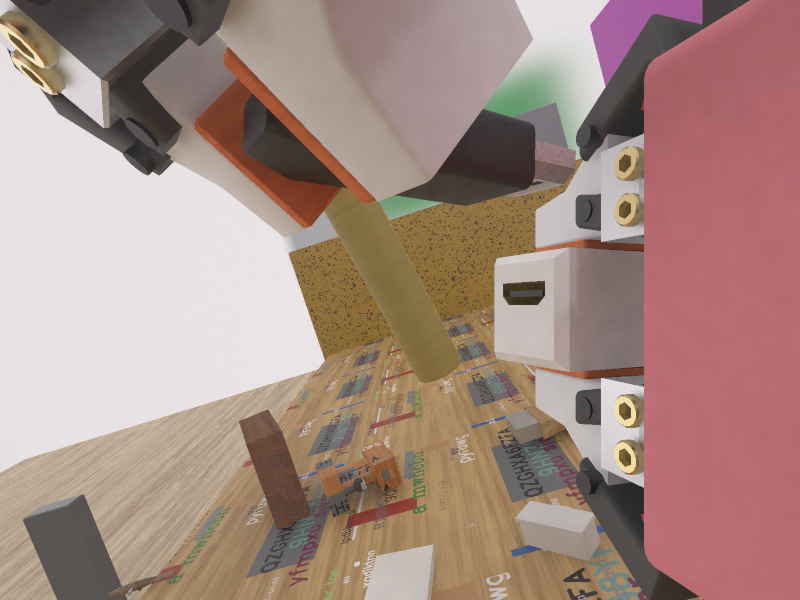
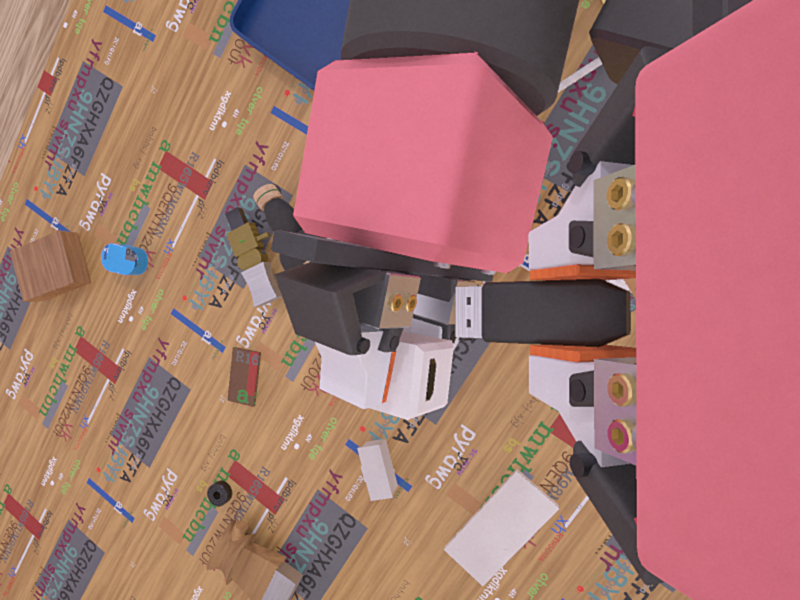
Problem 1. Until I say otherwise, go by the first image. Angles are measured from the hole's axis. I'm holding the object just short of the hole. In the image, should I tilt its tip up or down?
Up
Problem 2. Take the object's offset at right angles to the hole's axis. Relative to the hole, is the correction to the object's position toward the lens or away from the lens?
Away from the lens
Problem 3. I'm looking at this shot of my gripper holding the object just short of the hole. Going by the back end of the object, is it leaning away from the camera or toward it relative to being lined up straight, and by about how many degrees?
Toward the camera, 7°
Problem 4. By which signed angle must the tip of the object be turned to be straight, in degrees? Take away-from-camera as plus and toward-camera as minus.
-7°
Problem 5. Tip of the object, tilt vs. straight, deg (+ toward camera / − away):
-7°
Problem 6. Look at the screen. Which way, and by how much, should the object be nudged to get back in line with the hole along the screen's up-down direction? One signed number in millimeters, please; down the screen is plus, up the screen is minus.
+21 mm
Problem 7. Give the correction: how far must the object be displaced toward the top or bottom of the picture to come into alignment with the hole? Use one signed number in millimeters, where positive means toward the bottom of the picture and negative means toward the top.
+21 mm
